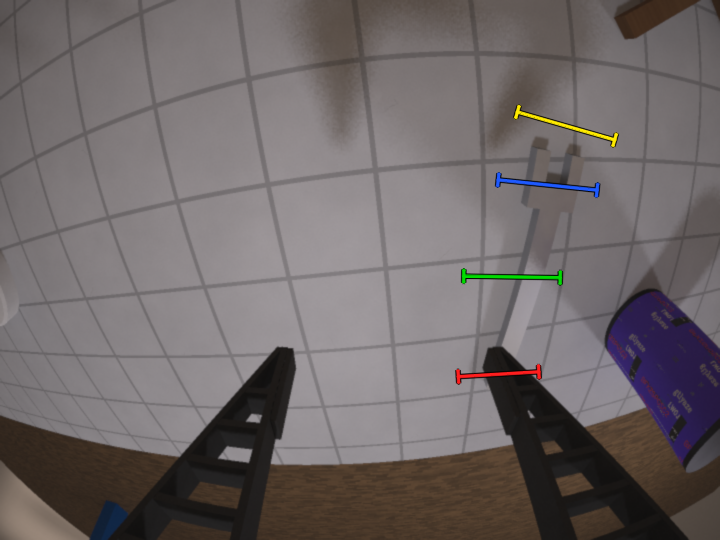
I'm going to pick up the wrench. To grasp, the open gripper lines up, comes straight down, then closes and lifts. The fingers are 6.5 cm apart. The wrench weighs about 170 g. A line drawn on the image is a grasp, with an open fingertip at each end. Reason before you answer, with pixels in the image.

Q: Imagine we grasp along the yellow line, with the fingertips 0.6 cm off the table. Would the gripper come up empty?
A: Open fingertips: (517, 112) and (614, 139)
Way in: clear.
Between the pads: nothing. They close 1.0 cm to the side of it.
Answer: Yes.
